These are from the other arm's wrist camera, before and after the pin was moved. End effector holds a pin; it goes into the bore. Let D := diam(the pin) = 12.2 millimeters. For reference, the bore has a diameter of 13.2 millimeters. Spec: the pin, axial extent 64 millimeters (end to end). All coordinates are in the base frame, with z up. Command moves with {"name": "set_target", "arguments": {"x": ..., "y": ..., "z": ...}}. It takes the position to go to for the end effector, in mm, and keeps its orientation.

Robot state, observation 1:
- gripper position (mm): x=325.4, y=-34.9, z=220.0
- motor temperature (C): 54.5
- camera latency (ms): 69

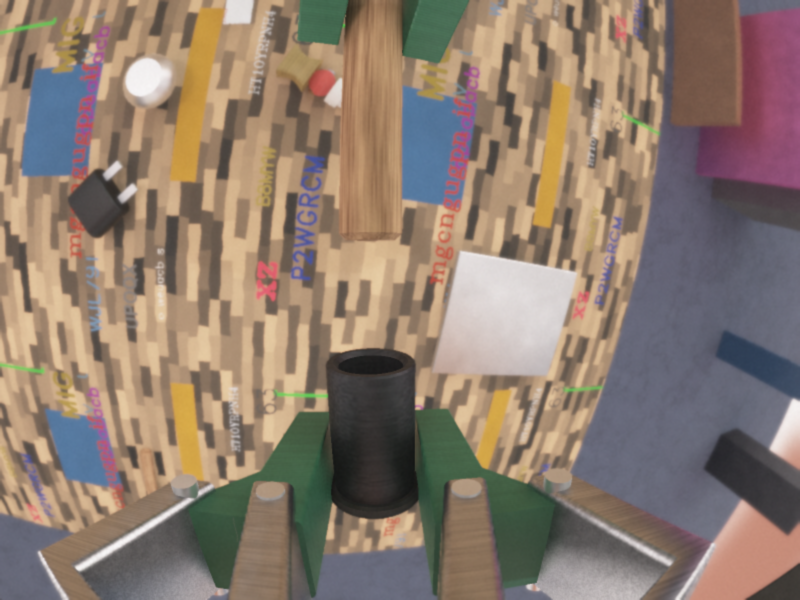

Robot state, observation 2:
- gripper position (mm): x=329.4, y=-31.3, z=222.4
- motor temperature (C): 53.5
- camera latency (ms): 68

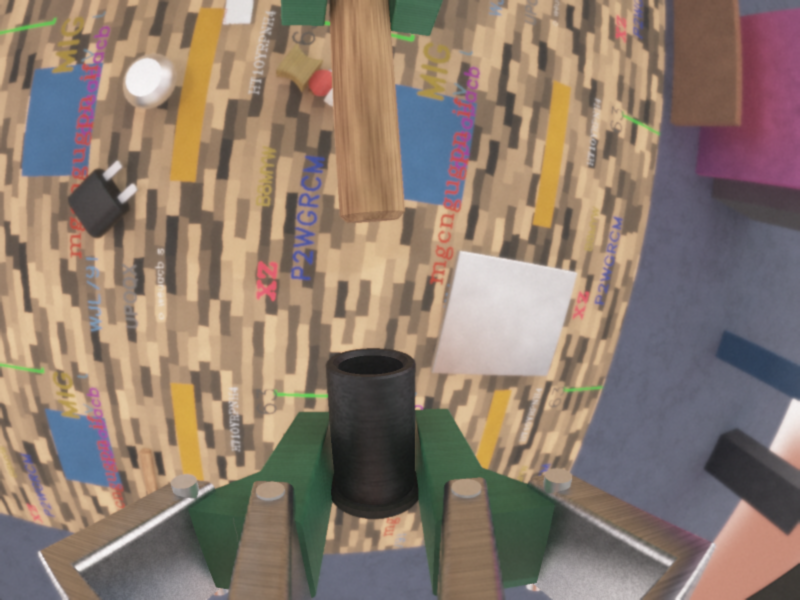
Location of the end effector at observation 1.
x=325.4, y=-34.9, z=220.0

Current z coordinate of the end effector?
222.4

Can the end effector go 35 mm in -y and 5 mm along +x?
{"name": "set_target", "arguments": {"x": 334.4, "y": -66.3, "z": 222.4}}
